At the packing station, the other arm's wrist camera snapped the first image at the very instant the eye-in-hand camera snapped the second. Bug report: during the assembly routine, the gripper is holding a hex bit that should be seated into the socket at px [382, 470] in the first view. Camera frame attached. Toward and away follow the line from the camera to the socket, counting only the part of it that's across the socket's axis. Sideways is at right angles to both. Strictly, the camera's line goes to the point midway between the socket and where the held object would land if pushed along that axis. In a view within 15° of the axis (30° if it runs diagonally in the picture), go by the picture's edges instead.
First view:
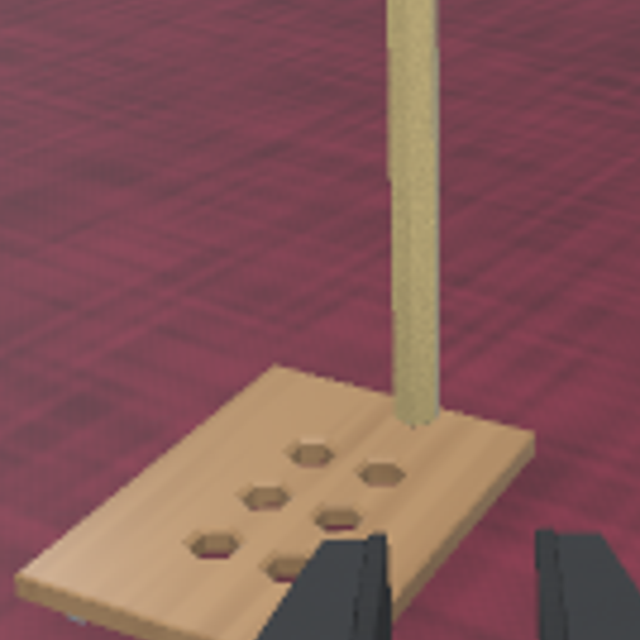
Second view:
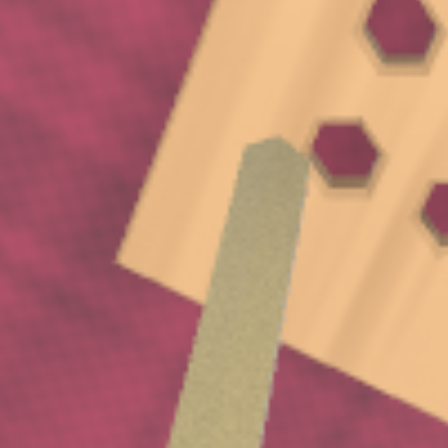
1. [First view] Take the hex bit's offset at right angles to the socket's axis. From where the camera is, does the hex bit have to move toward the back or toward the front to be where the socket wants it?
back
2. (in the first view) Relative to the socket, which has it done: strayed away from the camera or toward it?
toward
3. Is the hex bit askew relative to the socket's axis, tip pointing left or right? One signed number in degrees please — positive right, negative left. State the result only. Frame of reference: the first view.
+1
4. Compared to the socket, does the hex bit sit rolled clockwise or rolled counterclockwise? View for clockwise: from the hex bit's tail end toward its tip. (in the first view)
counterclockwise
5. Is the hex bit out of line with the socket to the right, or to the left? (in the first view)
right
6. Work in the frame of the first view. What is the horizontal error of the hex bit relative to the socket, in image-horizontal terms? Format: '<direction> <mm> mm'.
right 4.6 mm
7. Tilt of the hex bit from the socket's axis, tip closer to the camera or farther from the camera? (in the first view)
closer
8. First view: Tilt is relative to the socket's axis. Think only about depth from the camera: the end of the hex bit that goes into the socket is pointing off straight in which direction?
Toward the camera
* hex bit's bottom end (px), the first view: (417, 417)
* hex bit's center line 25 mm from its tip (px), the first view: (415, 238)
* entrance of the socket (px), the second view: (343, 158)
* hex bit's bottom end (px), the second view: (276, 169)
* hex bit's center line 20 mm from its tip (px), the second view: (252, 277)
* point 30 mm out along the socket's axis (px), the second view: (313, 297)
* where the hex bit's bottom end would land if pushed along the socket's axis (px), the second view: (287, 130)
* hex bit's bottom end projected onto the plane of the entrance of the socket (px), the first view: (417, 480)
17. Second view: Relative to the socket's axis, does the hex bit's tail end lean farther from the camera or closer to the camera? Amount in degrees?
2° farther
